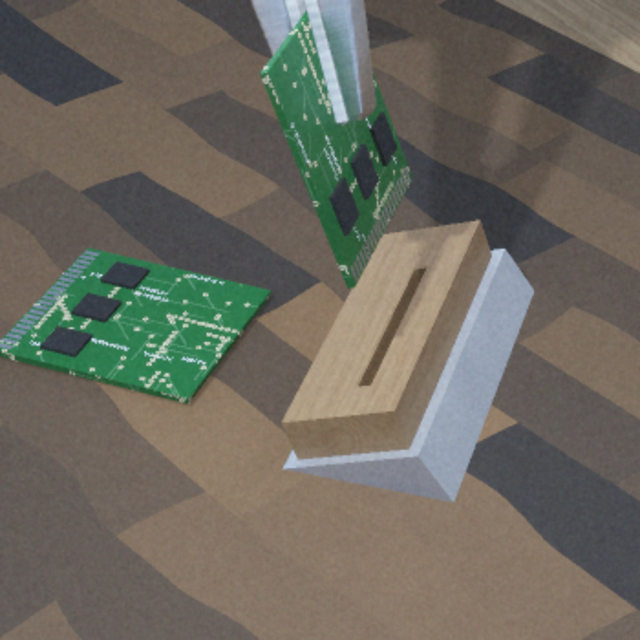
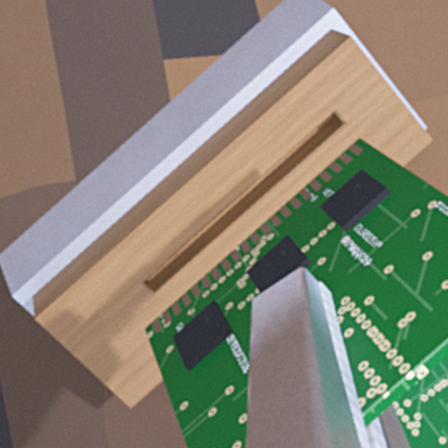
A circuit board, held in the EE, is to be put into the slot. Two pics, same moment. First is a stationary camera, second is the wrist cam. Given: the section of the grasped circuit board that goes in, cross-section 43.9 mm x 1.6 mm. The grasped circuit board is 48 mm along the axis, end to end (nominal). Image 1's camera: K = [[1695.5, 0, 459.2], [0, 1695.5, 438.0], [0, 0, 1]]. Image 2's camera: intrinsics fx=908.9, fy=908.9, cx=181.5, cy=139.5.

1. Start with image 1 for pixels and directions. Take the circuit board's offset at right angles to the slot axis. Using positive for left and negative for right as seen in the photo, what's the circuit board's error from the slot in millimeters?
-4.8 mm
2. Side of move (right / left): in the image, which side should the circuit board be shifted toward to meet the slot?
Left
